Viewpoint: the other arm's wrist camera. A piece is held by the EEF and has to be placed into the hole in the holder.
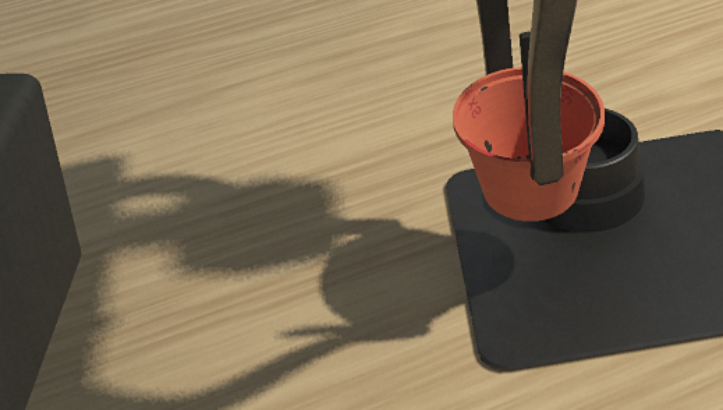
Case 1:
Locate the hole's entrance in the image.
[583, 135]

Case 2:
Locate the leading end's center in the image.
[530, 186]

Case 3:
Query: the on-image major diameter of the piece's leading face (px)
95 px

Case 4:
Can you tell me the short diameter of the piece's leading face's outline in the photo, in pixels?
66 px

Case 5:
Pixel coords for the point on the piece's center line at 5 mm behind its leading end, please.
[529, 173]

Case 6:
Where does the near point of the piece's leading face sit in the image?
[530, 221]

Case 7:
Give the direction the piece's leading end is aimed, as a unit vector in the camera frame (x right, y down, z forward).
[0.09, 0.79, 0.60]

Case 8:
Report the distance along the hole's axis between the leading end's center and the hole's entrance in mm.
4 mm

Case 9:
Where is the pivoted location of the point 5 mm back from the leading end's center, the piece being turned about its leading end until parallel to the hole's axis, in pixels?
[529, 172]

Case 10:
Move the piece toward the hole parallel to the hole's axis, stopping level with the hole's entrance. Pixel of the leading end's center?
[531, 198]

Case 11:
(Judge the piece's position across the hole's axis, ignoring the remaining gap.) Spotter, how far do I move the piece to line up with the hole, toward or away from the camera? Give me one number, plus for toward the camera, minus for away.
-29 mm

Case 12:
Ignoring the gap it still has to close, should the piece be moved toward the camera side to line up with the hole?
No

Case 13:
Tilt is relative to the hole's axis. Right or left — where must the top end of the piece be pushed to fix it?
It must be pushed to the left.

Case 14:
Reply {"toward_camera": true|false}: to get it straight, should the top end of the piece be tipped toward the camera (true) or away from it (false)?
{"toward_camera": false}

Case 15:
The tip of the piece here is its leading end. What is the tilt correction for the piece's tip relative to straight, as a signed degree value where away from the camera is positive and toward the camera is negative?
-5°

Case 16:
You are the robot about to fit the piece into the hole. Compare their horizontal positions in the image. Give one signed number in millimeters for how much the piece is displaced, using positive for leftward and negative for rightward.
+15 mm

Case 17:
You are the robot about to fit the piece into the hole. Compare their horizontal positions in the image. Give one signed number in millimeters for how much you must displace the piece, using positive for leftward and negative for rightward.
-15 mm
